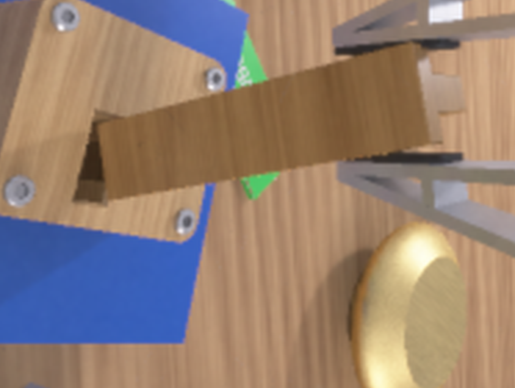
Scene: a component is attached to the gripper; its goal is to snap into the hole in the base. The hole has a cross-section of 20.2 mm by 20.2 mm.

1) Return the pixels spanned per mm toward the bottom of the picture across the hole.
4.2

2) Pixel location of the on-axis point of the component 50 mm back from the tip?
[297, 124]

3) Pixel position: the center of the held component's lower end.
[132, 159]

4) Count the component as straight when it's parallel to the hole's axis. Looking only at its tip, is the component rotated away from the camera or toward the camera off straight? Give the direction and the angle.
Toward the camera, 2°

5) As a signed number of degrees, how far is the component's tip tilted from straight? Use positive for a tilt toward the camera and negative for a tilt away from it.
+2°

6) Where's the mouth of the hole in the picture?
[122, 164]

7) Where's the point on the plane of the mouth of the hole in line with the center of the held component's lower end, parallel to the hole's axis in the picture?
[123, 159]

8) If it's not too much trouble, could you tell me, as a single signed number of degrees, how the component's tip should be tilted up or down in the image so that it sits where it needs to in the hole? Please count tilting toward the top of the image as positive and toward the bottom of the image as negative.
+10°

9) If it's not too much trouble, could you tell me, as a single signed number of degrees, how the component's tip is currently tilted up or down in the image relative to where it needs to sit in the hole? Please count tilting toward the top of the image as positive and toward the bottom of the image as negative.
-10°

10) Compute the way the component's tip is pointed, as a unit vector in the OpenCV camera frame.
[-0.84, 0.19, 0.51]

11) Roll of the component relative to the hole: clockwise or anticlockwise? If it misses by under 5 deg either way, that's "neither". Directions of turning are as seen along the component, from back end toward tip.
anticlockwise

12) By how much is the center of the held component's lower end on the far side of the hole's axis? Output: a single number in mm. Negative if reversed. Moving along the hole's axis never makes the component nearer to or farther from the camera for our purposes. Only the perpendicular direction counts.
0.2
